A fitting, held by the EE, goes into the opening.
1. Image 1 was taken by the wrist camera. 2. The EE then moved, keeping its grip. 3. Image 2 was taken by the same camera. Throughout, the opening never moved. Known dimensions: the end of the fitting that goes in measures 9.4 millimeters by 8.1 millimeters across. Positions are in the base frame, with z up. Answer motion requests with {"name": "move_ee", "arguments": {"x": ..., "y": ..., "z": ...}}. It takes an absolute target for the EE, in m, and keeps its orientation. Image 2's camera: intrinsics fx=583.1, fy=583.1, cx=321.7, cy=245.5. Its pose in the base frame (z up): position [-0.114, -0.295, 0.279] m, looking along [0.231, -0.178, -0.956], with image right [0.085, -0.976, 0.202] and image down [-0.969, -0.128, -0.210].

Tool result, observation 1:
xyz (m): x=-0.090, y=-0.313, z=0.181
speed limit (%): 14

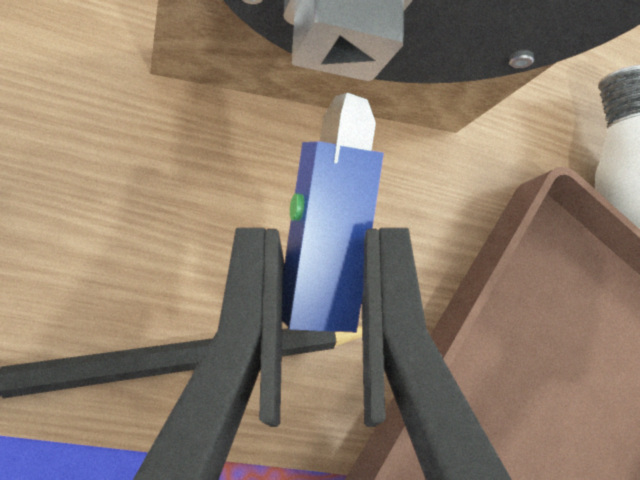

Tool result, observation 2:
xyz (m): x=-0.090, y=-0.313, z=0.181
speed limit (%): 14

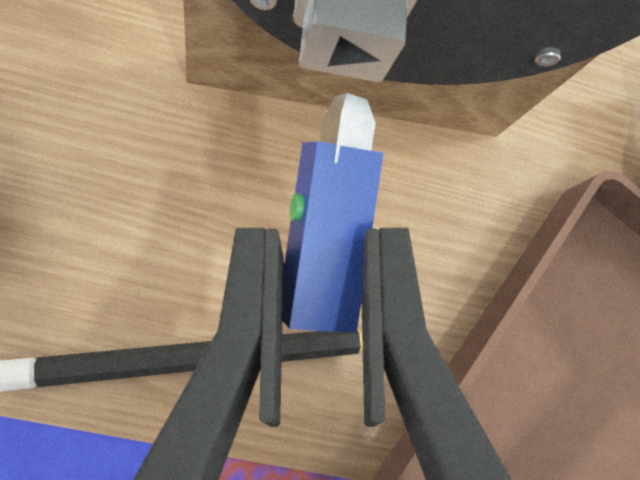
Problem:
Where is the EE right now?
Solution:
x=-0.090, y=-0.313, z=0.181
